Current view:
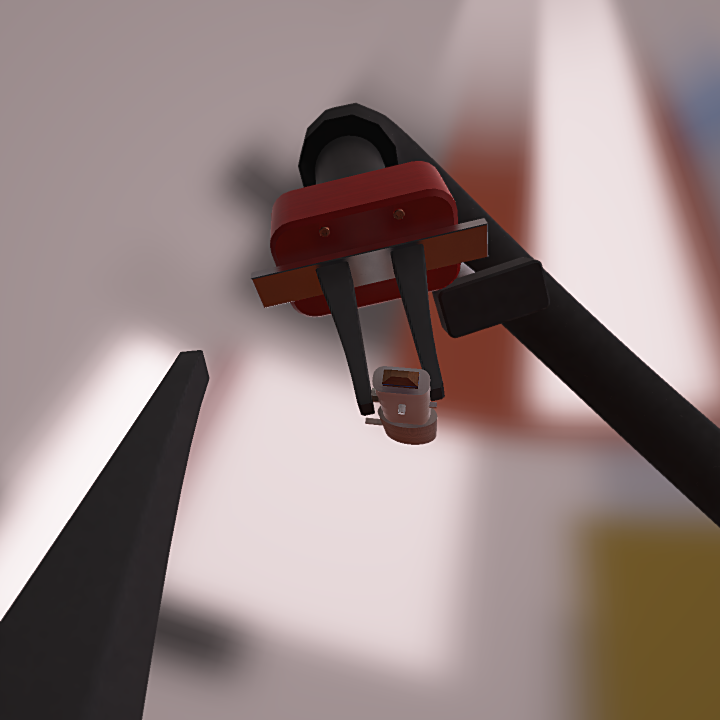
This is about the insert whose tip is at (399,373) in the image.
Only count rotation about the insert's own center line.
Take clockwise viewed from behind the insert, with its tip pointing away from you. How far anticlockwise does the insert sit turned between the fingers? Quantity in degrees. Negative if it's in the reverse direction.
18
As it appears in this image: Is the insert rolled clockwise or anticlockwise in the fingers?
Clockwise
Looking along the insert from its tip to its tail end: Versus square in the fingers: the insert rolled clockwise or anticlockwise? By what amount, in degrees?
18 deg clockwise
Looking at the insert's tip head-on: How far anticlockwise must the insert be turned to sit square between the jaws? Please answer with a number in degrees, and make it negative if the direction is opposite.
18
